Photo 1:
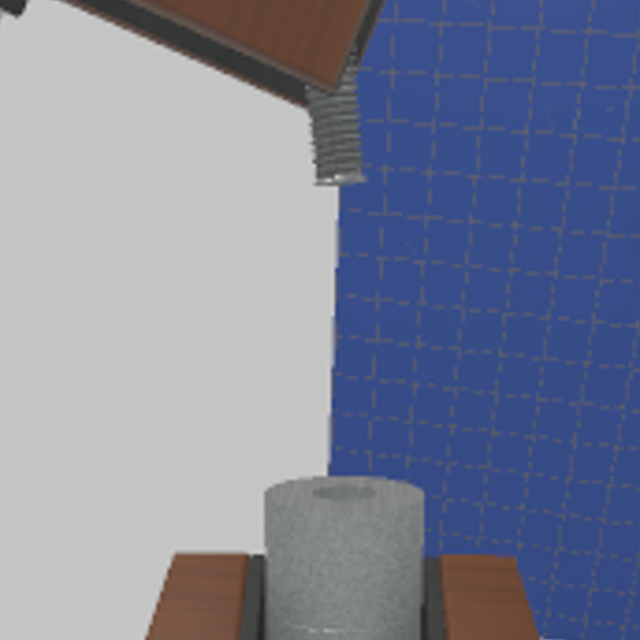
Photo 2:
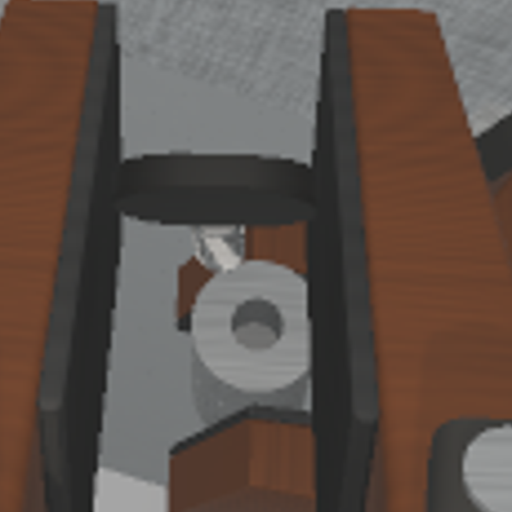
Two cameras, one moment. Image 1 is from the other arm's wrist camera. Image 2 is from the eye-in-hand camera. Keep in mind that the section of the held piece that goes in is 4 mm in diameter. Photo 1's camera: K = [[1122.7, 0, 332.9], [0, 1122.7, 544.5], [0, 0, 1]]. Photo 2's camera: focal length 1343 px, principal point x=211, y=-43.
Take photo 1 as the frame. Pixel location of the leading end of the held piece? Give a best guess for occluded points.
x=340, y=183
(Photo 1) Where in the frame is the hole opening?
x=344, y=493
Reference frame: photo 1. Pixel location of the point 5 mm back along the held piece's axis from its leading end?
x=333, y=111
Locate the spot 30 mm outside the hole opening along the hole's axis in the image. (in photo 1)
x=349, y=69
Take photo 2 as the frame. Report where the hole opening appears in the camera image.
x=257, y=324
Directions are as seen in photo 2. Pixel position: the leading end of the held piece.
x=220, y=247
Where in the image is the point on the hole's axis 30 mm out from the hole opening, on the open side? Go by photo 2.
x=273, y=208
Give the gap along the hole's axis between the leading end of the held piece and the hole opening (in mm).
23 mm
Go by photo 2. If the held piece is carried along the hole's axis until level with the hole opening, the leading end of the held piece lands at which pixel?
x=216, y=328
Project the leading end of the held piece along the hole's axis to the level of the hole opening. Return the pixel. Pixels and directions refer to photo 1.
x=337, y=482
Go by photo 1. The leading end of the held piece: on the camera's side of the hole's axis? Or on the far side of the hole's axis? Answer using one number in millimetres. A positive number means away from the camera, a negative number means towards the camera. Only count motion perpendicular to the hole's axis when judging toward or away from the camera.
4
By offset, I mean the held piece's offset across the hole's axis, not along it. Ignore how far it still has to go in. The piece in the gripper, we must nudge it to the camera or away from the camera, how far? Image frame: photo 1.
To the camera, 4 mm.
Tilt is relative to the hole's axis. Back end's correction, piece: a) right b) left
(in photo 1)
a
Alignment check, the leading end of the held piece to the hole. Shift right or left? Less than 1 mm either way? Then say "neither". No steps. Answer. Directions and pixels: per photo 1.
neither
